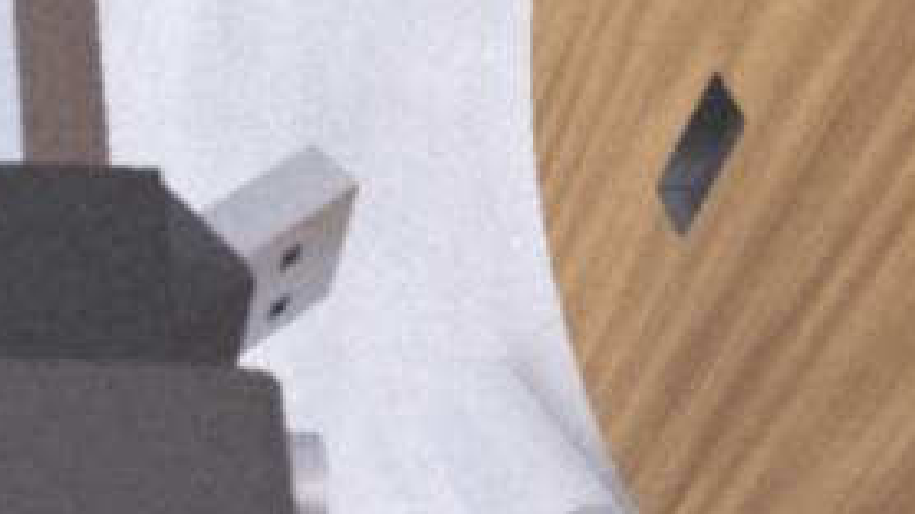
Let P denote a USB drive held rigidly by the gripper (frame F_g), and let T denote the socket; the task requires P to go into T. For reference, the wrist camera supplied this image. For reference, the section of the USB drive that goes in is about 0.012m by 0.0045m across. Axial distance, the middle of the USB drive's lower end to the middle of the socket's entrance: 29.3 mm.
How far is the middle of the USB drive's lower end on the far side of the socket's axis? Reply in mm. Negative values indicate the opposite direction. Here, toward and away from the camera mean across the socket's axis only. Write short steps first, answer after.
Tip at (322, 219), socket at (698, 156)
Gap along the axis ≈ 29.3 mm
Pushed straight in, it lands at (725, 207)
Its miss has a component of 22.8 px toward the camera
Scale that way ≈ 7.67 px/mm
Offset = 22.8 / 7.67 = 3.0 mm
Final answer: -3.0

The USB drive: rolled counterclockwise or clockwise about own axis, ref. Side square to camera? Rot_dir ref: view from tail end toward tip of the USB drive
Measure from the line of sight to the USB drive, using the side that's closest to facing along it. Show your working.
Across its tip, its midline runs from (299, 198) to (346, 241)
Square to the camera, that would run from (303, 190) to (341, 248)
So it's rolled about 25° counterclockwise
Final answer: counterclockwise

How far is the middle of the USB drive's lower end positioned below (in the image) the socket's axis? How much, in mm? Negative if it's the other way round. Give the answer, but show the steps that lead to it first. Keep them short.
Tip at (322, 219), socket at (698, 156)
Gap along the axis ≈ 29.3 mm
Pushed straight in, it lands at (725, 207)
Its miss has a component of 51.5 px down in the image
Scale that way ≈ 14.34 px/mm
Offset = 51.5 / 14.34 = 3.6 mm
Final answer: +3.6

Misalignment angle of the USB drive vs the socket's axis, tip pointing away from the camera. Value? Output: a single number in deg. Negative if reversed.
+17

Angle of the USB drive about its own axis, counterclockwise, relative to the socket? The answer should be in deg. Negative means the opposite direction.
-1

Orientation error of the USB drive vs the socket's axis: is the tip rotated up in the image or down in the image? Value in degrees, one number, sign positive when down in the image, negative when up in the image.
-26

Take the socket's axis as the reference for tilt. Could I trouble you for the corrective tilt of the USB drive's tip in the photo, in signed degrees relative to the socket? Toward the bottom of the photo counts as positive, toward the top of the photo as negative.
+26°
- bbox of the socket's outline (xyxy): [653, 66, 747, 243]
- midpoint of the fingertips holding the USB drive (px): (37, 352)
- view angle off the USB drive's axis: 58°
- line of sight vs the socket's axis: 60°
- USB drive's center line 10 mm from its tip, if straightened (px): (177, 224)
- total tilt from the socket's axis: 31°
